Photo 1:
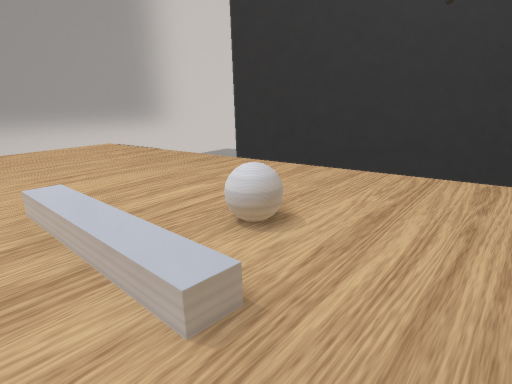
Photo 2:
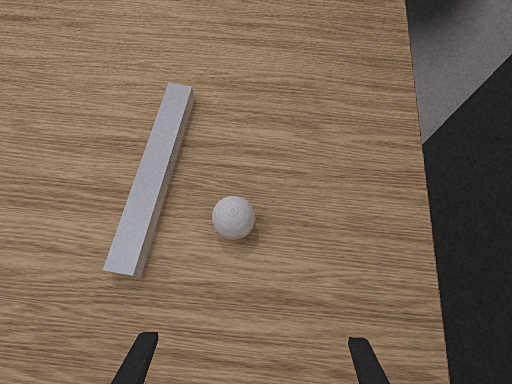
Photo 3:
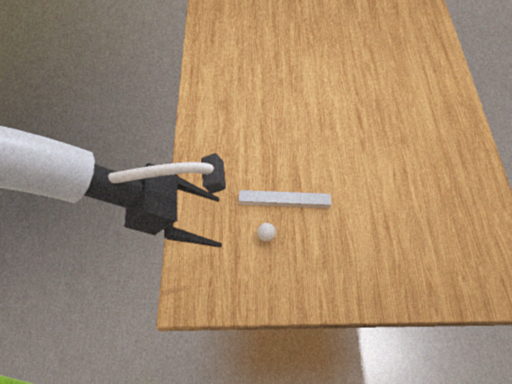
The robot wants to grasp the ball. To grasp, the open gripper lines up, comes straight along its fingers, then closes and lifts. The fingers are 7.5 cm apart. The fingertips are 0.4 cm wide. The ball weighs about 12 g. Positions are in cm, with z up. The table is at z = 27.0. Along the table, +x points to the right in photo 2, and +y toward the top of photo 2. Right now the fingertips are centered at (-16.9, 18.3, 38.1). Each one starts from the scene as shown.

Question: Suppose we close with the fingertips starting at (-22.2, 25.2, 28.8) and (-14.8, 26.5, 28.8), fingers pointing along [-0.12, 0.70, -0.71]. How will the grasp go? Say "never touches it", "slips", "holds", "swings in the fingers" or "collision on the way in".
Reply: holds

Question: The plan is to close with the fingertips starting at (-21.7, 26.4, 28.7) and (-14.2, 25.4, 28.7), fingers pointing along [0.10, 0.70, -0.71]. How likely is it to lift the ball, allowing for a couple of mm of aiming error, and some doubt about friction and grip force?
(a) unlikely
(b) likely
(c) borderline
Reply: b

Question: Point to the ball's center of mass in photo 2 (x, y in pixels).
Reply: (233, 217)

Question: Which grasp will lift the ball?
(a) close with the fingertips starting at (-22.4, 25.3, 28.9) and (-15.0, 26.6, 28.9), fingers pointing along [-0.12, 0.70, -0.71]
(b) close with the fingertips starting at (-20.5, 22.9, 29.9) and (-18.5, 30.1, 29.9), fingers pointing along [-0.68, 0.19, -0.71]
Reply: (a)

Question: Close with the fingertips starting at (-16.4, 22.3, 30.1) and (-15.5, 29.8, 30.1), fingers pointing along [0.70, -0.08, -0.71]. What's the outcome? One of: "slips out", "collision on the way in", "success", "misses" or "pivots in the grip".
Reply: misses

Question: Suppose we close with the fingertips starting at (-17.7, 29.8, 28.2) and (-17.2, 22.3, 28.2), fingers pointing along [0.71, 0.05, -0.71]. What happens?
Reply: It's held firmly, and lifts cleanly.

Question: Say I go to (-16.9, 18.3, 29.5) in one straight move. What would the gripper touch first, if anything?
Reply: Nothing

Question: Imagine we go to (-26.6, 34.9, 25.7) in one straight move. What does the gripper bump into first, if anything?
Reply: The table
